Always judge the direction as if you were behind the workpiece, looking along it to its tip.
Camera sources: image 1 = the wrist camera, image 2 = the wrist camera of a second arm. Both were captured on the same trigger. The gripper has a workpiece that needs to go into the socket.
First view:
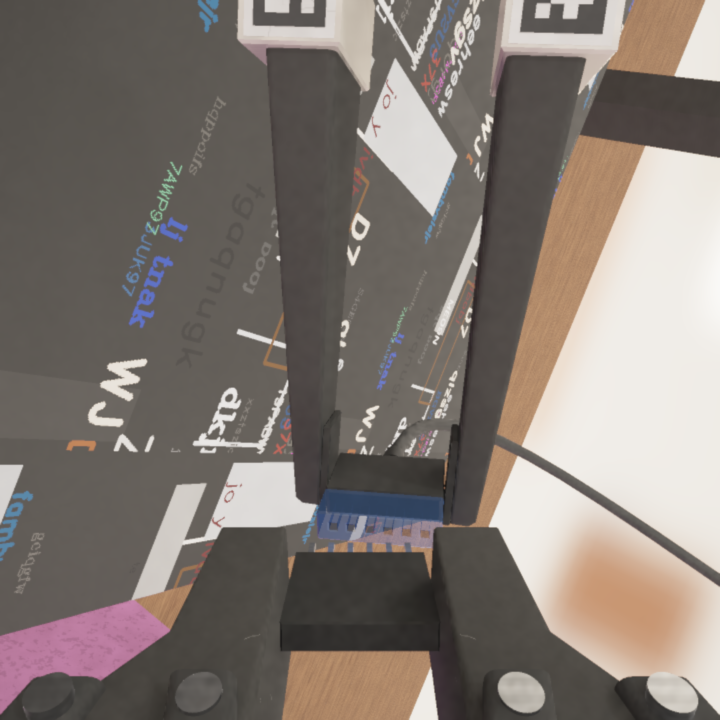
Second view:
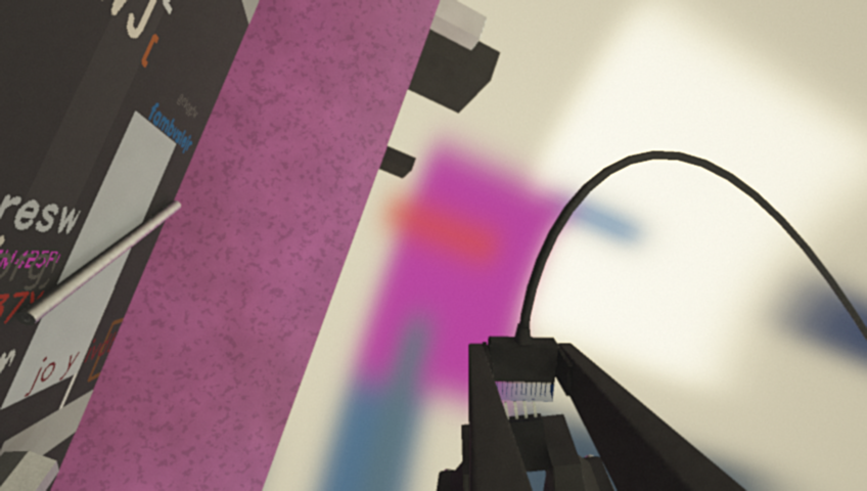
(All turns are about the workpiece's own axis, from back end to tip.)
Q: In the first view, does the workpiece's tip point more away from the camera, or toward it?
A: Away
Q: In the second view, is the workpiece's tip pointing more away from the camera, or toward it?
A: Toward
